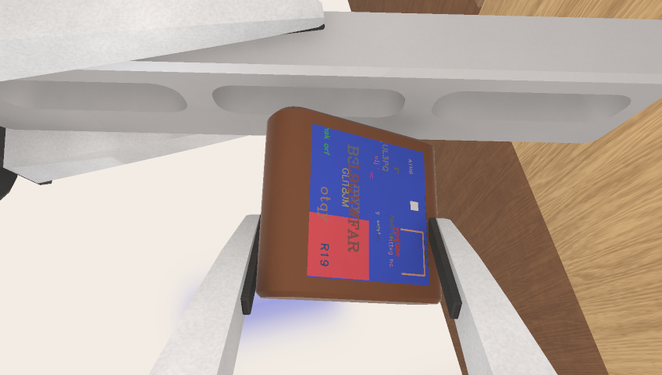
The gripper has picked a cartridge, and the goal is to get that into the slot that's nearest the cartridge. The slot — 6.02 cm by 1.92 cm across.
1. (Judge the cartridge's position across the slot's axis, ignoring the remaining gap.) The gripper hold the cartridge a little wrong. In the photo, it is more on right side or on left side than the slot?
Right side
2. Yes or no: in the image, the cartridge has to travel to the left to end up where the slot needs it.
Yes
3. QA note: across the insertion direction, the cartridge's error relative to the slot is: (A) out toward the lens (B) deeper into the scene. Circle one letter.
B
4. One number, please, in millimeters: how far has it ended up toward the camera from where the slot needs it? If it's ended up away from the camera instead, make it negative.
-5.1 mm
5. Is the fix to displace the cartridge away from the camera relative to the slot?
No
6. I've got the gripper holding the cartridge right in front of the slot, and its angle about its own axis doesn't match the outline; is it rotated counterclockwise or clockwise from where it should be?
It's rotated 29.8° clockwise from where it should be.
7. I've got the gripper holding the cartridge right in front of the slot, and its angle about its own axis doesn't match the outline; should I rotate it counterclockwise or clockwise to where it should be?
Rotate it 29.8° counterclockwise.
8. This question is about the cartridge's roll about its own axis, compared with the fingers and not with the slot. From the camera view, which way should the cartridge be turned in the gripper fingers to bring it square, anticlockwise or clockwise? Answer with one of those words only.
anticlockwise
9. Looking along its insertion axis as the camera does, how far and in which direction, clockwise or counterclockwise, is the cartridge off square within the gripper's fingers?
It's 29.8° clockwise off square in the fingers.
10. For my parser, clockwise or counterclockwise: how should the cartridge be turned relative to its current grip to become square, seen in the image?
counterclockwise
